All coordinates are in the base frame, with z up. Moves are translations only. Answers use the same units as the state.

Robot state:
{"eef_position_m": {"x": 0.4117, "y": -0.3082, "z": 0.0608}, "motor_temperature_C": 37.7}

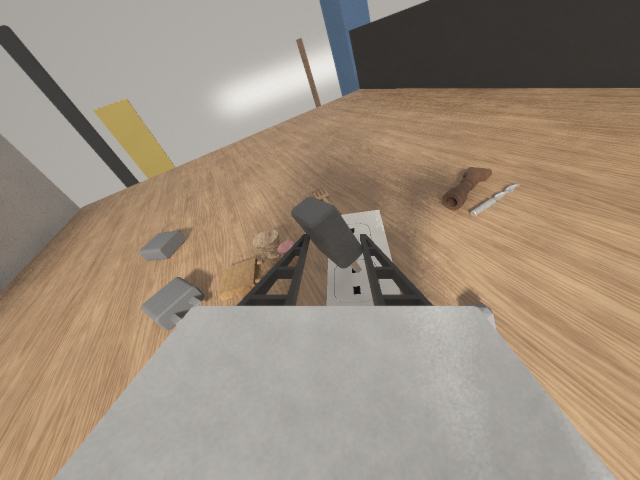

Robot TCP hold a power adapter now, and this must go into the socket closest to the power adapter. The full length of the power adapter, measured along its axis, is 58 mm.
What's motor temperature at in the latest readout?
37.7 C
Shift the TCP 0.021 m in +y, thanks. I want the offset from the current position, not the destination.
{"x": 0.0000, "y": 0.0210, "z": 0.0000}
